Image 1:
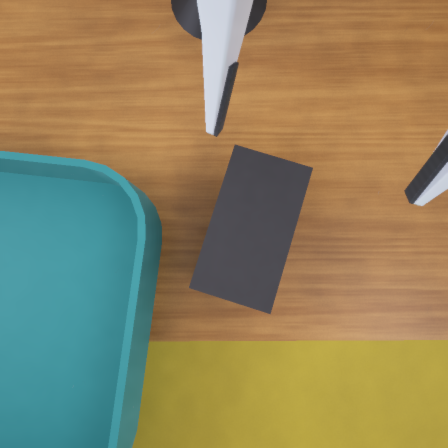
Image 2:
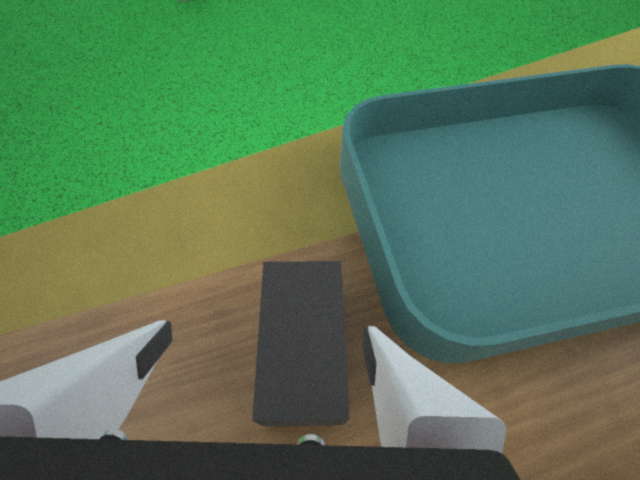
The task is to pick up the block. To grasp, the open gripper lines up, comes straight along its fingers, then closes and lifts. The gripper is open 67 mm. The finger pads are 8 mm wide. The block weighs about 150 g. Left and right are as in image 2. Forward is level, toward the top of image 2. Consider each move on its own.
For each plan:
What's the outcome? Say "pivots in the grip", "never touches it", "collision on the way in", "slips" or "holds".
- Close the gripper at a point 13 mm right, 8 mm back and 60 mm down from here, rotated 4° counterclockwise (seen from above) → never touches it
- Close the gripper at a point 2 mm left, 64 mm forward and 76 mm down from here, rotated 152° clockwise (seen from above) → slips
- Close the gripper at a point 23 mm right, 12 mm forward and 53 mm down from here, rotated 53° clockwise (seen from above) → never touches it
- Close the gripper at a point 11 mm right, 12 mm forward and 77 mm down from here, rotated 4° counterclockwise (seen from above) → holds
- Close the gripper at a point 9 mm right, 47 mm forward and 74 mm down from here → holds
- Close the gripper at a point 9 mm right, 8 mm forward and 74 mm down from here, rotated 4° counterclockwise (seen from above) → holds
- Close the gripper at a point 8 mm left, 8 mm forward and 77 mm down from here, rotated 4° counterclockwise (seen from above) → collision on the way in
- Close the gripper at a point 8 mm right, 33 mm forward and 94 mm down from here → holds
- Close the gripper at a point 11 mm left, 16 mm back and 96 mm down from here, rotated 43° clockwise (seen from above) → slips
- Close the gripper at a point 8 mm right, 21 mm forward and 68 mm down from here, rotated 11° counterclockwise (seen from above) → holds
